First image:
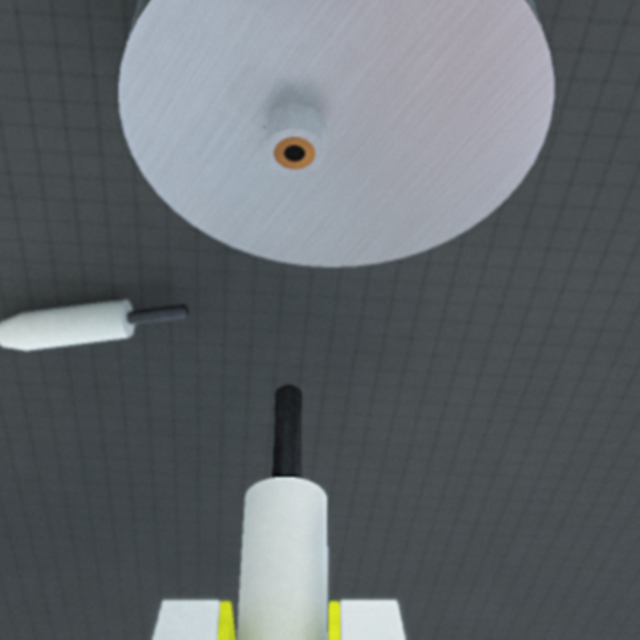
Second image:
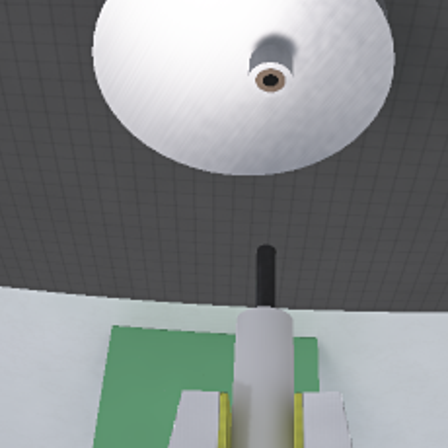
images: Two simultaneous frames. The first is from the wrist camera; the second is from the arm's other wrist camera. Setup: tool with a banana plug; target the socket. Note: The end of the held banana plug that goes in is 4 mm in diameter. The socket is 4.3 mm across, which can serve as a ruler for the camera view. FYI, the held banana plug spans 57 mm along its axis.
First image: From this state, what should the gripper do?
It's lined up and straight, so guide it straight in.
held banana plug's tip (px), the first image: (288, 390)
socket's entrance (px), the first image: (294, 153)
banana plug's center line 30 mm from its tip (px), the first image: (283, 585)
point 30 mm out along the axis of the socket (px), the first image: (291, 266)
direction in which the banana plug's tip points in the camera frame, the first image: [0.00, -0.68, 0.74]
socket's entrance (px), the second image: (270, 80)
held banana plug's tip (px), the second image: (266, 248)
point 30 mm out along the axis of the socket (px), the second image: (268, 161)
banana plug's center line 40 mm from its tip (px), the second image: (262, 427)
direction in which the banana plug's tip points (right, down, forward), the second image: [0.00, -0.67, 0.75]
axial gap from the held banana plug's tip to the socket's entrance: 55.4 mm
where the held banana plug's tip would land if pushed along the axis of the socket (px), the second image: (270, 80)
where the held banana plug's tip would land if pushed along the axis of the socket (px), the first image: (294, 153)
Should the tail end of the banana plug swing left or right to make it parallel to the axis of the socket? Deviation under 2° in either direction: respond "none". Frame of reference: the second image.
none
